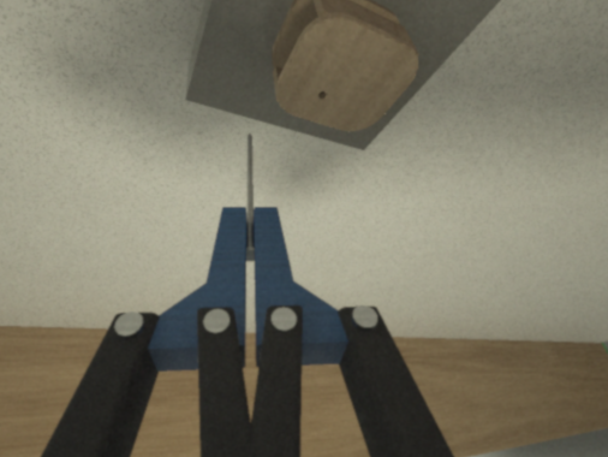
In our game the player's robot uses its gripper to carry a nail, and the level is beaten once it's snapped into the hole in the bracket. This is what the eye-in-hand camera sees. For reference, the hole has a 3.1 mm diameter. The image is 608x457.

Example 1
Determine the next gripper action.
Swing the nail's rear end 15° away from the viewer, pivoting on its leading end. Move the nail 28.6 mm to the right and 5.9 mm toward the viewer. Then guide it straight in.
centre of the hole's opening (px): (322, 95)
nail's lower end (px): (249, 133)
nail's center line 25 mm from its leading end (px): (249, 171)
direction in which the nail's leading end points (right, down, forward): [-0.06, -0.67, 0.74]
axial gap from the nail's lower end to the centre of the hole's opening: 6.5 mm
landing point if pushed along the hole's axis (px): (249, 121)
